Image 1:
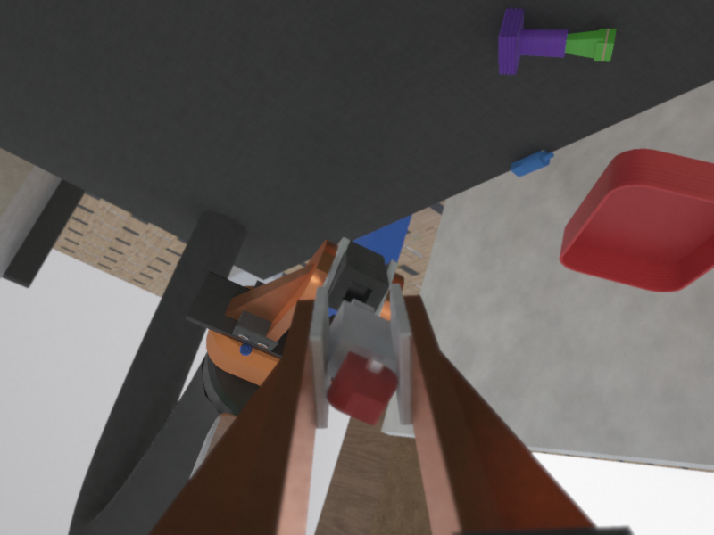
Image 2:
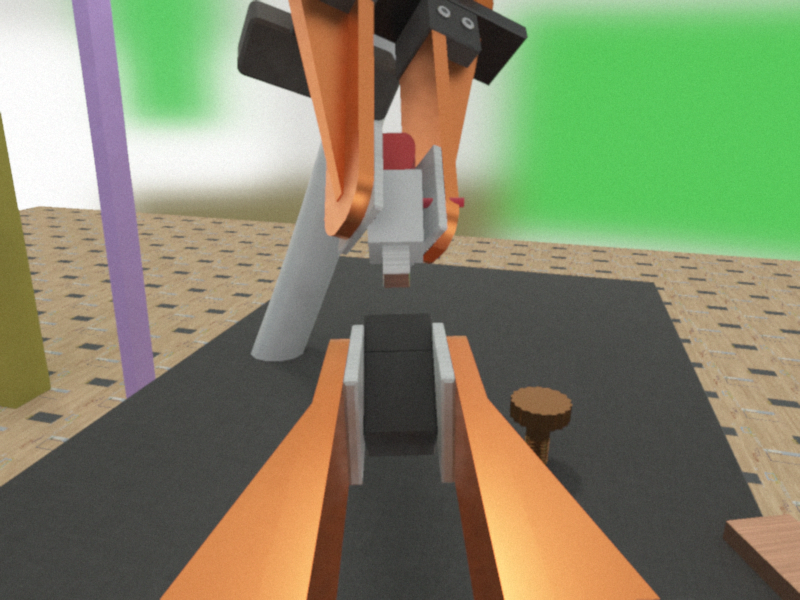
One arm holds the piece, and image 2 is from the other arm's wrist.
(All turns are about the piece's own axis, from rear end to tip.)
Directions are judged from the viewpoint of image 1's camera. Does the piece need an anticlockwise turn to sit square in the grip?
yes
